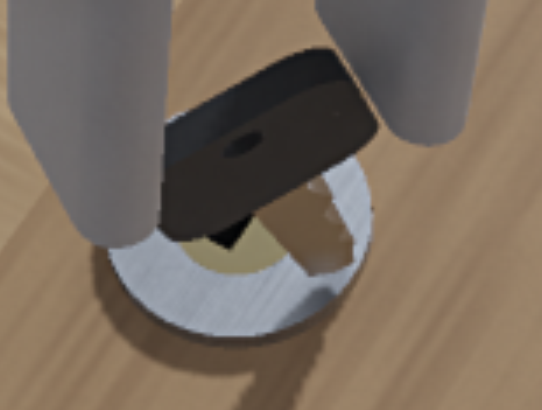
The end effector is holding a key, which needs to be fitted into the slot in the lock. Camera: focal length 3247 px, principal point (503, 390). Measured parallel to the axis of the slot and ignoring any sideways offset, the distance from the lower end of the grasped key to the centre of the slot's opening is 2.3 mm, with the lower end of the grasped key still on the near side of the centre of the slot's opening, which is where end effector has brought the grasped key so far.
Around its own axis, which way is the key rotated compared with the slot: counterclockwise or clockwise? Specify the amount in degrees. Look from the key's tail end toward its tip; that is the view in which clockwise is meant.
33° clockwise

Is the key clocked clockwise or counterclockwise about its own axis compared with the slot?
Clockwise

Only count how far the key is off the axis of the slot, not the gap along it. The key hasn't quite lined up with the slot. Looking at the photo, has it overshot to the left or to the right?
It has overshot to the right.

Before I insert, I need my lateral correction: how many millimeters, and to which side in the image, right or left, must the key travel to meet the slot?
9 mm, left

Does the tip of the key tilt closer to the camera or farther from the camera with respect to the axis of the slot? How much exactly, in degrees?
12° farther

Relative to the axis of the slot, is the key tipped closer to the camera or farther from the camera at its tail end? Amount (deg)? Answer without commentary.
12° closer

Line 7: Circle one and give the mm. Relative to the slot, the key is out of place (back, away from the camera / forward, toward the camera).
Forward, toward the camera, 7 mm

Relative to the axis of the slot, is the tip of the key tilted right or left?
Right

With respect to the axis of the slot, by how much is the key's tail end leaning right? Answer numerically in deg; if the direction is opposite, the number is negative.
-10

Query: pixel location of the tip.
(341, 256)

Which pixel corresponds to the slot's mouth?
(238, 216)

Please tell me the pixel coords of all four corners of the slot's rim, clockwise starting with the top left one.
(245, 181), (270, 194), (230, 251), (205, 238)

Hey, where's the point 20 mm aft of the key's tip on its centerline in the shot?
(298, 204)

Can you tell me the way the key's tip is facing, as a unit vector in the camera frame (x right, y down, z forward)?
[0.14, 0.19, 0.97]

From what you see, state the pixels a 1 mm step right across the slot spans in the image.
10.3

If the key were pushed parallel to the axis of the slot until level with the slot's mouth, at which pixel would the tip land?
(342, 267)

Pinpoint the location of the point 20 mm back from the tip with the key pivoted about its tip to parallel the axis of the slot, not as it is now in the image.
(331, 155)
